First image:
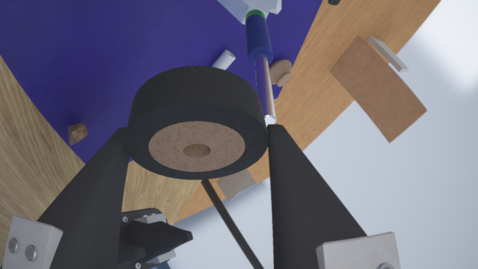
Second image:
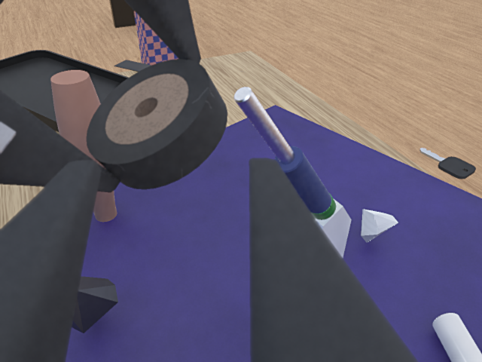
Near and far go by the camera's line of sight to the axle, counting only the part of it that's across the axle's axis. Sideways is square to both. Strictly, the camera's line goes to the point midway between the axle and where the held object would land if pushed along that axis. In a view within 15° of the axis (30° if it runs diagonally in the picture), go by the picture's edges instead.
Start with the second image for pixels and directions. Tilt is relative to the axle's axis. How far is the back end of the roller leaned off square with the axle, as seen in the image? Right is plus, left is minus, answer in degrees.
6°
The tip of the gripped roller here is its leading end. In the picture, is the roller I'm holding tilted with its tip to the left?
Yes
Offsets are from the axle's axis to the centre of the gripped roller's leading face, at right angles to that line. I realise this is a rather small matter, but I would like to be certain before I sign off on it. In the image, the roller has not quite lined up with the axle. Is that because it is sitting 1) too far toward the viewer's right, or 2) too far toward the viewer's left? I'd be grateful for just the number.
2
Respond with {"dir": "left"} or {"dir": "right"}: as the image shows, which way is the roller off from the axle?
{"dir": "left"}
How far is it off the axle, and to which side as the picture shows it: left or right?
30.0 mm to the left
